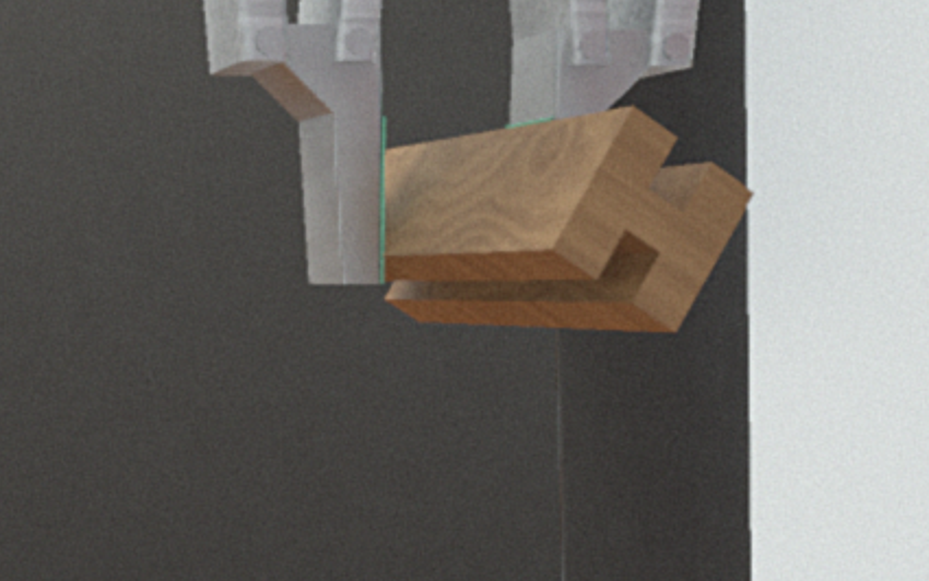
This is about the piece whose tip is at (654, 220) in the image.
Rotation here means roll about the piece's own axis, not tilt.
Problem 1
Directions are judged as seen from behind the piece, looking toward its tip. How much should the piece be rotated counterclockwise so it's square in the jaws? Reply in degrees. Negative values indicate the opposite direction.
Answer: -31

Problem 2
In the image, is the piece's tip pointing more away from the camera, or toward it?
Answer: toward

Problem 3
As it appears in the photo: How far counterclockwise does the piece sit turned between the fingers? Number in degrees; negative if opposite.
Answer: -31

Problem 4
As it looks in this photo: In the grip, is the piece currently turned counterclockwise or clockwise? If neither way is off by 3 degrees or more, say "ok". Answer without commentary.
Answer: clockwise

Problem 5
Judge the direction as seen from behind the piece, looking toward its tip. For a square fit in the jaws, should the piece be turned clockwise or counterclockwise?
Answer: clockwise
